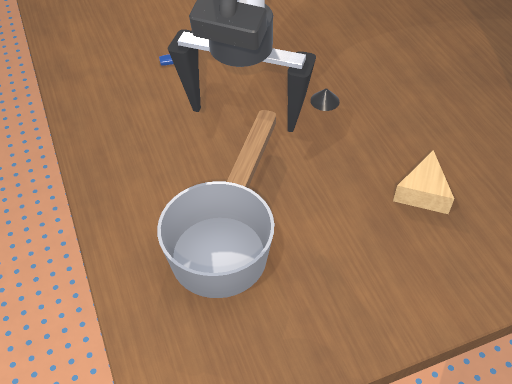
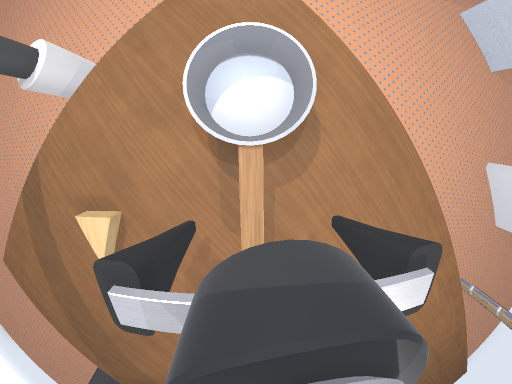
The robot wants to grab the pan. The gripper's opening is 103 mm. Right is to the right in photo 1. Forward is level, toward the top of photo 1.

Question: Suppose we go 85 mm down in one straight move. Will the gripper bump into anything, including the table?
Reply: No
